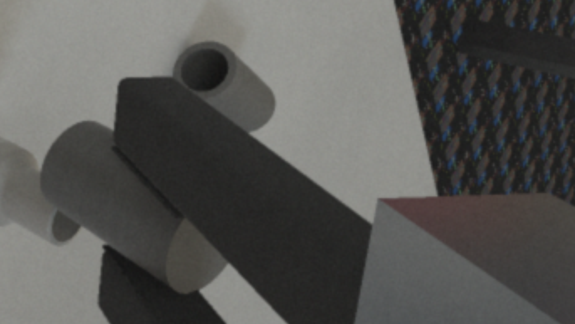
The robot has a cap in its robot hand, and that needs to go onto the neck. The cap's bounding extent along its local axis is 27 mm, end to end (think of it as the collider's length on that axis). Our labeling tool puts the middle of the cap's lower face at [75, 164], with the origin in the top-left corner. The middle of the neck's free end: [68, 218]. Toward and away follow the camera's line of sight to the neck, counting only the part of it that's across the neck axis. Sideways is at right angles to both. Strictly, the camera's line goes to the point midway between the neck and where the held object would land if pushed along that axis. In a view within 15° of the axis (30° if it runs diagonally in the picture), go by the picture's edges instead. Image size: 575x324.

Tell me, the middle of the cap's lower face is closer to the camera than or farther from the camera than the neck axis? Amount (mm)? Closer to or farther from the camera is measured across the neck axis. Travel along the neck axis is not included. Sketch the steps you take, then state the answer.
Leading end at [75, 164], neck at [68, 218]
Gap along the axis ≈ 1.1 mm
Pushed straight on, it lands at [70, 161]
Its miss has a component of 22.6 px closer to the camera
Scale that way ≈ 3.24 px/mm
Offset = 22.6 / 3.24 = 7.0 mm
Answer: closer, 7.0 mm
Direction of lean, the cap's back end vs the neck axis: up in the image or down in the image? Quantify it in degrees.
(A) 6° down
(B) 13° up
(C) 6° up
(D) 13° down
A
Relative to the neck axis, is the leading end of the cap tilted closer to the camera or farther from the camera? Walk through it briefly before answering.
If it were straight, the cap would be seen about 56° from end-on
It's seen about 53° from end-on
Its back end leans 56 - 53 = 3° closer to the camera, so its leading end points farther from the camera
Answer: farther
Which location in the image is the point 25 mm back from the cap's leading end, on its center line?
[195, 236]
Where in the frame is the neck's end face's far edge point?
[84, 226]
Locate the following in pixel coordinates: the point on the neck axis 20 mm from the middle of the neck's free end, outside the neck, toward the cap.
[166, 271]
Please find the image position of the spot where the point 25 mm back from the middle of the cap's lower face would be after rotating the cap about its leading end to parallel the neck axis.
[207, 224]
